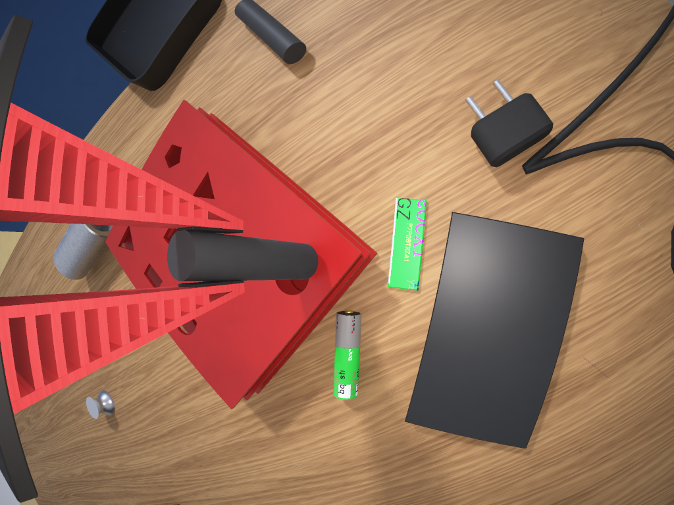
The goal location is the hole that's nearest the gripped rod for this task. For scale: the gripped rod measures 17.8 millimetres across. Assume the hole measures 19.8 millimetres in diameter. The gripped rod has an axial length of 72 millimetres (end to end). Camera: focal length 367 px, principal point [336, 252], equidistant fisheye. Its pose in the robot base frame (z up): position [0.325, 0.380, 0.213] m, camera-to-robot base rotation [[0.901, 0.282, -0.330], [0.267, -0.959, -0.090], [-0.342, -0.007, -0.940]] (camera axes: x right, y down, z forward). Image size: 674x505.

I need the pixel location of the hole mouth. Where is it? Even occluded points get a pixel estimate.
[291, 275]
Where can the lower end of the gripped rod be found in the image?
[303, 261]
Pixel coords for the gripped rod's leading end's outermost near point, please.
[318, 260]
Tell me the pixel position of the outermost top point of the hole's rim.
[290, 256]
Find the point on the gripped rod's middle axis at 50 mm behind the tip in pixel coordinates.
[226, 257]
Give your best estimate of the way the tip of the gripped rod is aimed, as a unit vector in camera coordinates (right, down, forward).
[0.52, 0.05, 0.86]
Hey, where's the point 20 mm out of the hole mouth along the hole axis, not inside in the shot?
[271, 278]
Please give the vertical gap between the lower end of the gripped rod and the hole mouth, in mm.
4.5 mm
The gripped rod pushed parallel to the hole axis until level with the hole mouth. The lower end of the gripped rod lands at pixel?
[307, 261]
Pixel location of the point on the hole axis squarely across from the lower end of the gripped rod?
[287, 276]
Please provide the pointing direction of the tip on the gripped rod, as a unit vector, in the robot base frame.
[0.20, 0.01, -0.98]
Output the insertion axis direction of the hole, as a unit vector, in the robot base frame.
[0.00, 0.00, -1.00]
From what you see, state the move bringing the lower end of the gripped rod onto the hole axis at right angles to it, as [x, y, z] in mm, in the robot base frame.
[-6.4, -9.7, 0.0]
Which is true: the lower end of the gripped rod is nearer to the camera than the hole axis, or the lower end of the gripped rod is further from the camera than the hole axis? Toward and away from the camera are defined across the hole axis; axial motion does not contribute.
Nearer
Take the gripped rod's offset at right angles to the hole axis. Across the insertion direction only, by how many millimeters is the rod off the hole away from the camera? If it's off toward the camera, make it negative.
-9.5 mm
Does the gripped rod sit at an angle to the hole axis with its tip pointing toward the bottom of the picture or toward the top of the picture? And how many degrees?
Down, 3°
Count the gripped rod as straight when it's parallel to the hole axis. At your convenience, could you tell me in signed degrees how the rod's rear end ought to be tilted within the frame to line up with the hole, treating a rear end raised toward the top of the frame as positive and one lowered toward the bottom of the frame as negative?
-3°
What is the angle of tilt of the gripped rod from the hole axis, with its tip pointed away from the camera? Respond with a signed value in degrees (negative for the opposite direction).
-11
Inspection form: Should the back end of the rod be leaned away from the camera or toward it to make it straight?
The back end should be leaned 11° toward the camera.
